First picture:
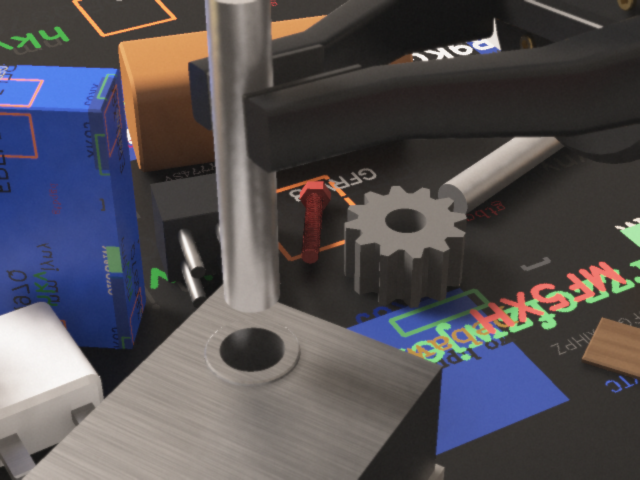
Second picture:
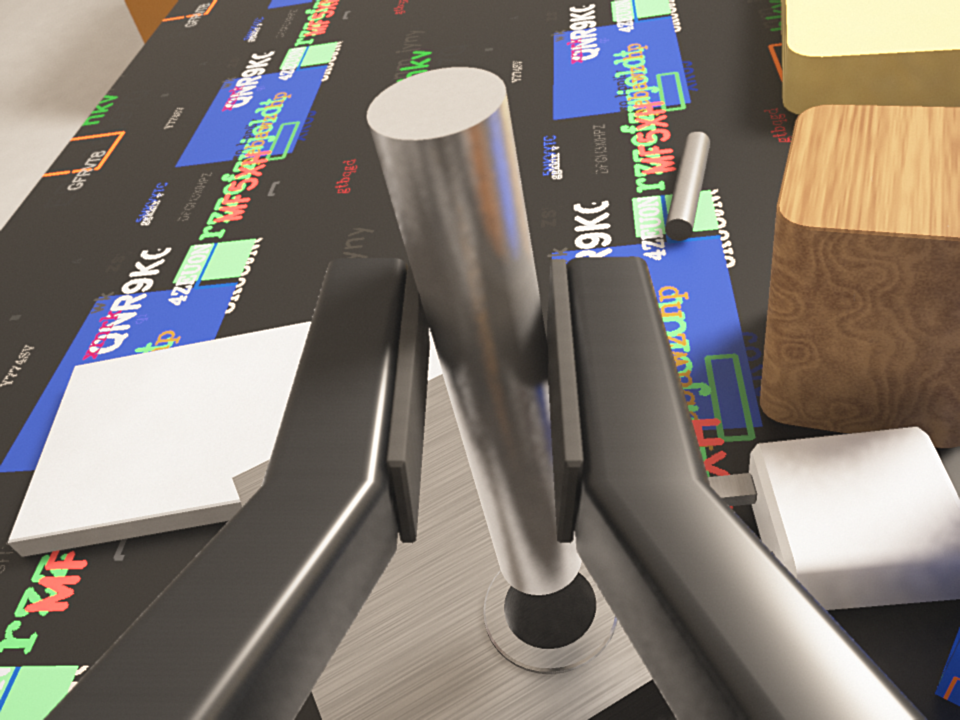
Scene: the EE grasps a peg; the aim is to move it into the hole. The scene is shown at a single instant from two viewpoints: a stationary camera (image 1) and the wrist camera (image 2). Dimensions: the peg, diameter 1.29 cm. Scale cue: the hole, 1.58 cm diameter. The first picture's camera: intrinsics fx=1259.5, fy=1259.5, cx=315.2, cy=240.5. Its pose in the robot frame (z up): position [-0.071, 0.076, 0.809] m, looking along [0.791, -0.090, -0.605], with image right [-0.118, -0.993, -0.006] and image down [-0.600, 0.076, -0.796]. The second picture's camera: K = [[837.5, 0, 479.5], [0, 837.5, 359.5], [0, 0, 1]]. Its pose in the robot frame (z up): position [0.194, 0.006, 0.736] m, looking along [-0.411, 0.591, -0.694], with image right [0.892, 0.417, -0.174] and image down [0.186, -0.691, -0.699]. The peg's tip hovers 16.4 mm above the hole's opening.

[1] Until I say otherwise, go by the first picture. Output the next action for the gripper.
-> It's lined up and straight, so slide it straight in.
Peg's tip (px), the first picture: (252, 294)
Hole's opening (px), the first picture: (252, 349)
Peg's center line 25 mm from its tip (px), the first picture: (247, 206)
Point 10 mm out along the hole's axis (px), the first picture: (250, 317)
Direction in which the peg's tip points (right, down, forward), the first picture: [0.01, 0.80, 0.60]
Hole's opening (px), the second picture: (549, 604)
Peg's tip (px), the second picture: (540, 557)
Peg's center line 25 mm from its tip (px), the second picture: (517, 457)
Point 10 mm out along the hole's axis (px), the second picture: (542, 574)
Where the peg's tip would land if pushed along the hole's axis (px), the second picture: (552, 609)
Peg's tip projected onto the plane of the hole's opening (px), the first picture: (254, 347)
